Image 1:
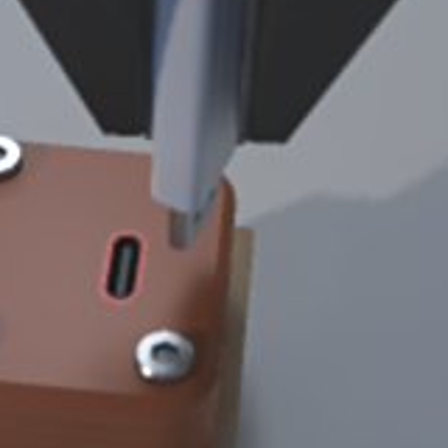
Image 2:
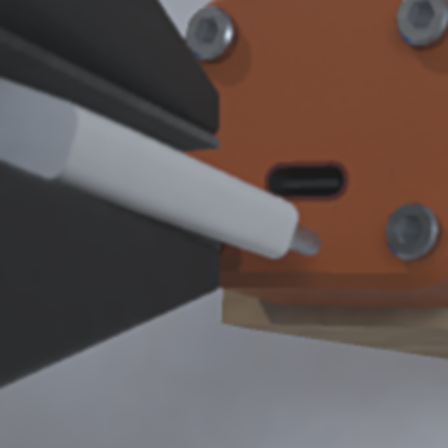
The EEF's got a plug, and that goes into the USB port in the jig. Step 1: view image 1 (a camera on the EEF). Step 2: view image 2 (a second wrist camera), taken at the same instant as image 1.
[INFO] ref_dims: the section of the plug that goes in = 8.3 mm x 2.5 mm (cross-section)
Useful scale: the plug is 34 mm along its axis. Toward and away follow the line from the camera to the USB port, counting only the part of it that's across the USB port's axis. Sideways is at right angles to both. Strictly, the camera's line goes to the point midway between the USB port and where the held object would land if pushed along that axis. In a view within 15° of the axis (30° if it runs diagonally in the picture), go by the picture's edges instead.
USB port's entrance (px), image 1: (123, 266)
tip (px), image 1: (191, 223)
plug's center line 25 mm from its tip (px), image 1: (202, 21)
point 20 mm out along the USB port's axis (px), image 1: (122, 123)
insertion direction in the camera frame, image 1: [-0.04, 0.59, 0.81]
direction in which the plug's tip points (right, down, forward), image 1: [-0.04, 0.60, 0.80]
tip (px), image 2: (286, 234)
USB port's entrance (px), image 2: (306, 181)
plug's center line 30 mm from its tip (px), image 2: (57, 142)
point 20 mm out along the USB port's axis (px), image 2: (184, 119)
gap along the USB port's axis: 6 mm
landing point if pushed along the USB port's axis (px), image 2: (316, 245)
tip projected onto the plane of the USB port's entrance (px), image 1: (189, 261)

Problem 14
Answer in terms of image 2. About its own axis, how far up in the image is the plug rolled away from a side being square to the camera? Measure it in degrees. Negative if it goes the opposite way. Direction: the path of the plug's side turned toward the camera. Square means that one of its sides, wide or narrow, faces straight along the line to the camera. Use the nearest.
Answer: 1

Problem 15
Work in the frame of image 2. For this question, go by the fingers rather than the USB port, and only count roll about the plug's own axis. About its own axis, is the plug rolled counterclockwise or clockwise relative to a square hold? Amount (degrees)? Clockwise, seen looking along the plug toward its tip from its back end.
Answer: clockwise, 21°

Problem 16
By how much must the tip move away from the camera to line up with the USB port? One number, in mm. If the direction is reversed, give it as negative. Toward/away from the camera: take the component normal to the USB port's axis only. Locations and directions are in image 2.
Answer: 4

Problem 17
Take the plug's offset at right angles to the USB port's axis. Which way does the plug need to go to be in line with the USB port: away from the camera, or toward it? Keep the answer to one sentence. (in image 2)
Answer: It needs to go away from the camera.

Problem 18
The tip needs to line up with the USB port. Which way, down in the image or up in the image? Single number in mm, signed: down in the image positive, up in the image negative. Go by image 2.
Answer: -6

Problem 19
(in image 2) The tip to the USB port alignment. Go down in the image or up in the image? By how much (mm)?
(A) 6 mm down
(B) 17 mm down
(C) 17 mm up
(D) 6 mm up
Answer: D

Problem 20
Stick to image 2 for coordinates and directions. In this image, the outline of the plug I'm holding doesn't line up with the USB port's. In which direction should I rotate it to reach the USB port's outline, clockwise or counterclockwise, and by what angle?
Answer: Counterclockwise, 18°.
